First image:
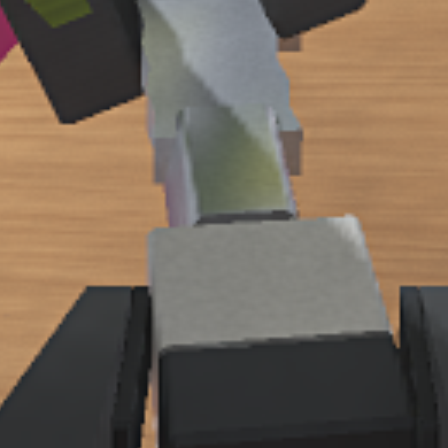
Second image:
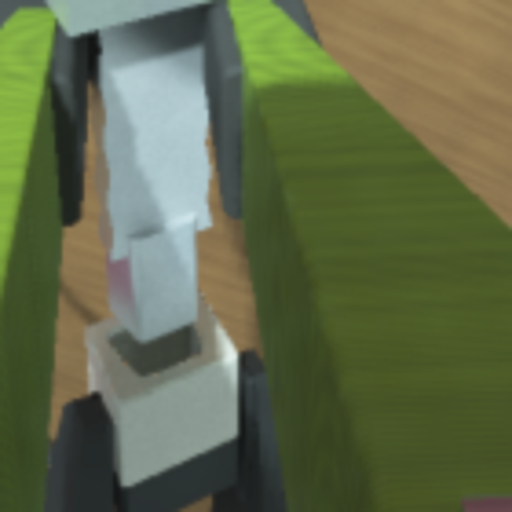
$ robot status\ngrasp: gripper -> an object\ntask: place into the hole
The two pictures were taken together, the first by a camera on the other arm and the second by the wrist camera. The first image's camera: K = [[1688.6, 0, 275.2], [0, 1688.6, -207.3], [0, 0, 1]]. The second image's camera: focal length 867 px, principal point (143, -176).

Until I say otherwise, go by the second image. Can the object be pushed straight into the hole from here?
Yes. It's lined up and straight, so push it straight in.
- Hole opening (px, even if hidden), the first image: (252, 285)
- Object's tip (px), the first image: (244, 247)
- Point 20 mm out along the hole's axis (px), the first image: (227, 149)
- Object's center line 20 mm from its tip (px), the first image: (220, 119)
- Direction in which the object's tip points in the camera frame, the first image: [0.13, 0.37, -0.92]
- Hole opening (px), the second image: (160, 339)
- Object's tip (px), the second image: (158, 311)
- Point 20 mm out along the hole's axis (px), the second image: (154, 219)
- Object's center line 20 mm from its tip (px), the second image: (152, 188)
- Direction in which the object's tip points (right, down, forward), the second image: [0.04, 0.95, 0.31]
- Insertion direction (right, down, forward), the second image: [0.04, 0.95, 0.31]
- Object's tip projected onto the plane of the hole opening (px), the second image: (159, 340)
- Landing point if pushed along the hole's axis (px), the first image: (251, 284)
